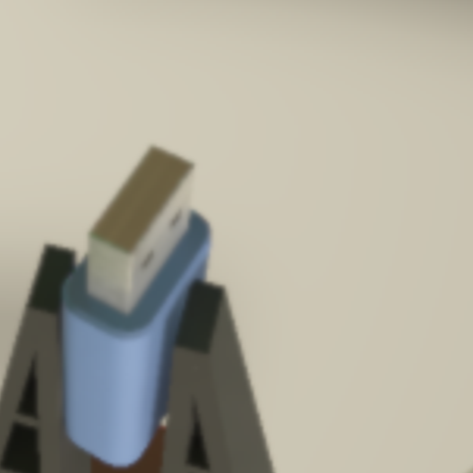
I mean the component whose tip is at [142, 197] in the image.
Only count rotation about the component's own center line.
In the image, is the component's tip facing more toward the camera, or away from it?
Toward
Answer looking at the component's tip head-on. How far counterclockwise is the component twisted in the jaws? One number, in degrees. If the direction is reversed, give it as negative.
-15.8
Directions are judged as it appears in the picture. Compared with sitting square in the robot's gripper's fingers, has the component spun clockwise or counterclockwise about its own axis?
Clockwise
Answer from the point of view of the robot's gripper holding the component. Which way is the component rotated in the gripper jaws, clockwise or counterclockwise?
Counterclockwise
